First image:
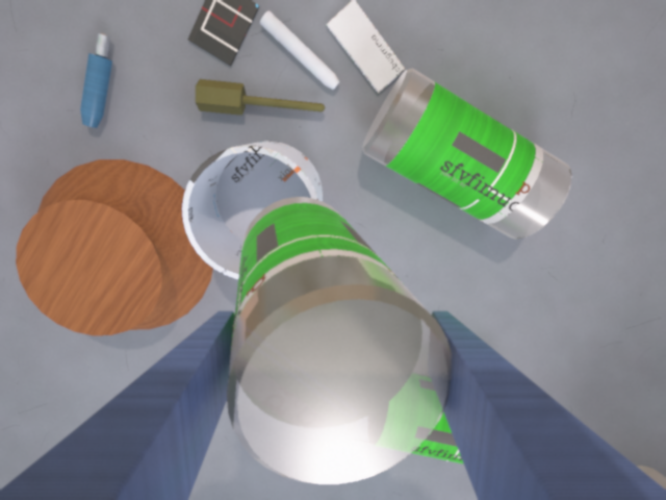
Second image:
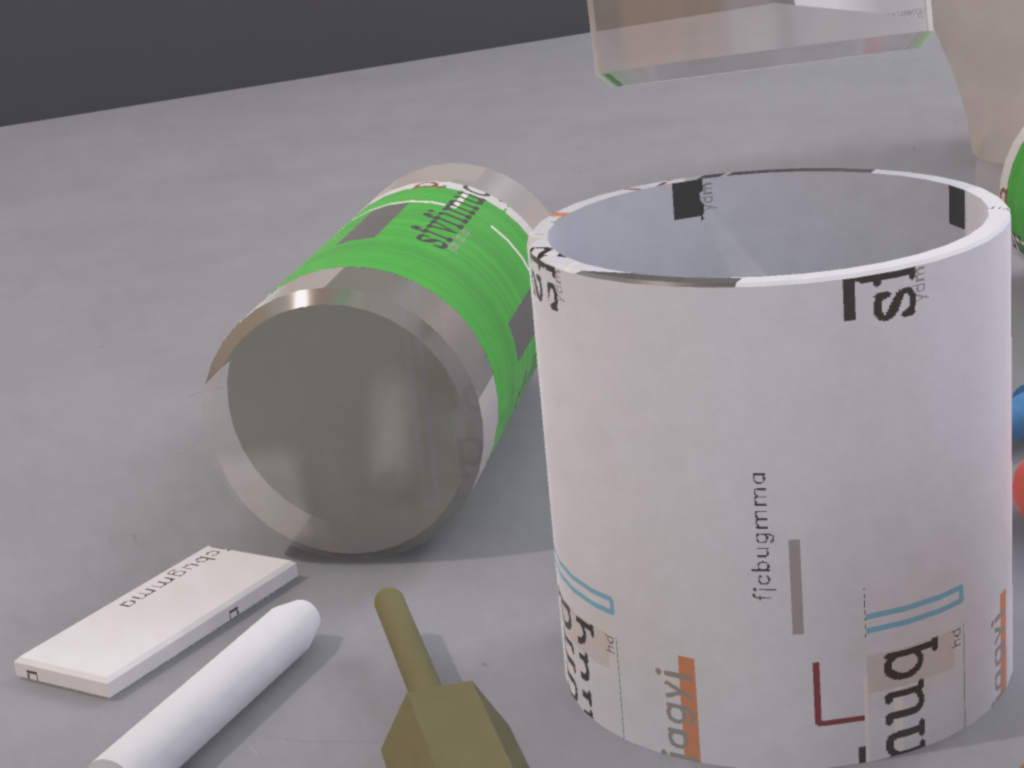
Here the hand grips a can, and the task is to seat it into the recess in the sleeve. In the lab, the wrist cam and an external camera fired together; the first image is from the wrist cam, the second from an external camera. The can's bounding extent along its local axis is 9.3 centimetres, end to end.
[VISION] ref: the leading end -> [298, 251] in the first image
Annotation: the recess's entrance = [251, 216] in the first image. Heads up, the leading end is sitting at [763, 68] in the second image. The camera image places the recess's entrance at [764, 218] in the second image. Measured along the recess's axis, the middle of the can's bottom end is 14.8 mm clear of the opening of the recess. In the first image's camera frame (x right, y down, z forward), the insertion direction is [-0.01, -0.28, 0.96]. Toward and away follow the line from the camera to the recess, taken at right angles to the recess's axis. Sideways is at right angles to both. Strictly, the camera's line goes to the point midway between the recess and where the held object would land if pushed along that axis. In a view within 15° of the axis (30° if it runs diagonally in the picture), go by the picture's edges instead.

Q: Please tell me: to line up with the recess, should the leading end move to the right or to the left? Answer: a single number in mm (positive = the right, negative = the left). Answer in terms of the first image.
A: -23
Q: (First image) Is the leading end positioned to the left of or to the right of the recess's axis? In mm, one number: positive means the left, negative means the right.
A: -23
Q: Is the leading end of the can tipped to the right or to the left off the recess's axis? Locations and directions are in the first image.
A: left
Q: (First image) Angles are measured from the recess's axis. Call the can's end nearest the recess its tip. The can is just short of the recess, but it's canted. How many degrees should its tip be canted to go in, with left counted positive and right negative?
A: -9°
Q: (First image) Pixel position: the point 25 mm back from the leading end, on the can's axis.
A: [305, 273]
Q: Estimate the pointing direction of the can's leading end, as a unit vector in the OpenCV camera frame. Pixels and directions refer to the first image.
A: [-0.18, -0.29, 0.94]
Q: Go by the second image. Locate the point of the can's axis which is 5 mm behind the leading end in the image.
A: [759, 30]
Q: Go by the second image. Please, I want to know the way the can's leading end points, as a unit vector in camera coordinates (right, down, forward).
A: [0.12, 0.98, 0.15]
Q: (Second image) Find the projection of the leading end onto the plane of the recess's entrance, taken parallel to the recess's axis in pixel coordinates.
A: [768, 177]
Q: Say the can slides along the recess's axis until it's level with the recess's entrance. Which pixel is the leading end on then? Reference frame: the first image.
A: [301, 241]
